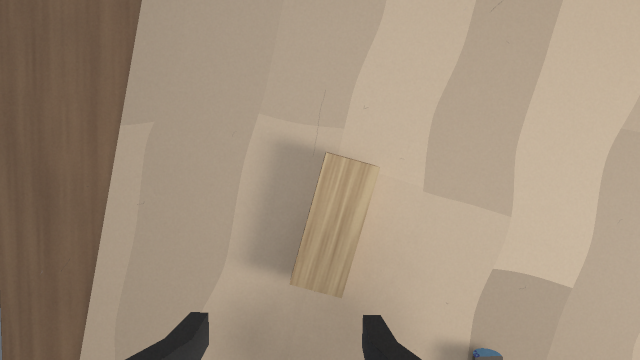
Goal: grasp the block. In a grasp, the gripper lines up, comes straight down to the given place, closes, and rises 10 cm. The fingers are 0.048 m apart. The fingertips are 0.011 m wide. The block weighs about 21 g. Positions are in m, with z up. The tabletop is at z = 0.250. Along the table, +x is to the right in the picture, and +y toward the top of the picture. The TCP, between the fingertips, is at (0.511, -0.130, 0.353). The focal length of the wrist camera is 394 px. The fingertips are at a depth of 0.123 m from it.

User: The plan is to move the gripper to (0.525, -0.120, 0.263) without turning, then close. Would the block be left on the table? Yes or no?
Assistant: No

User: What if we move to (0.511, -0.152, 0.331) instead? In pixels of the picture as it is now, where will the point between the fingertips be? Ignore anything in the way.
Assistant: (291, 357)
